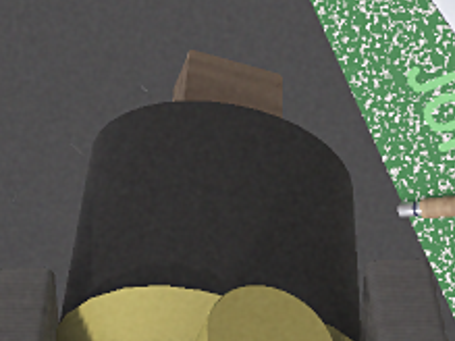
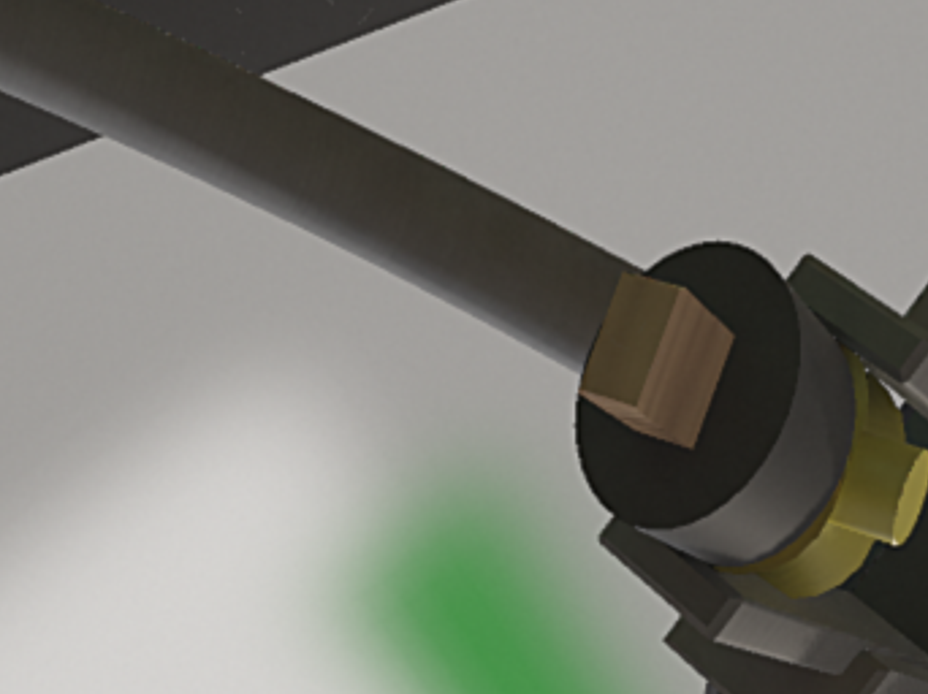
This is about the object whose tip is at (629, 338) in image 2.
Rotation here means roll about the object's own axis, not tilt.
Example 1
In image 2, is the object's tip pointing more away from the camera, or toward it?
Toward
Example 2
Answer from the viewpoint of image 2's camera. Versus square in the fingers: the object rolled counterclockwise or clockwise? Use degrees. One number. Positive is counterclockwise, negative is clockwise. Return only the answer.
+19
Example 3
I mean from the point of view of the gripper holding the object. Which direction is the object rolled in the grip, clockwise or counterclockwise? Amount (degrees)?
Clockwise, 19°
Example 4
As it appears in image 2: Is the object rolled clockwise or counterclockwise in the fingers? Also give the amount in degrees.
Counterclockwise, 19°
